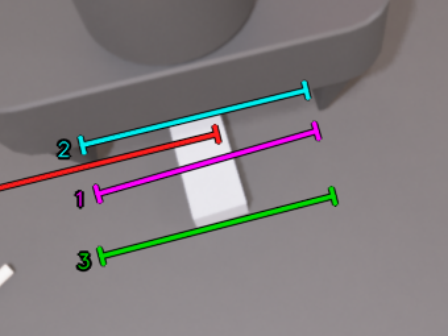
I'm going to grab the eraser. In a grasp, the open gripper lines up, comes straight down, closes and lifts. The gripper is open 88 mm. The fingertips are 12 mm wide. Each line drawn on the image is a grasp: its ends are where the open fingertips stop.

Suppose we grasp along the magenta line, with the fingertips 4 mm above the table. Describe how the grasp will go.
It's held firmly, and lifts cleanly.
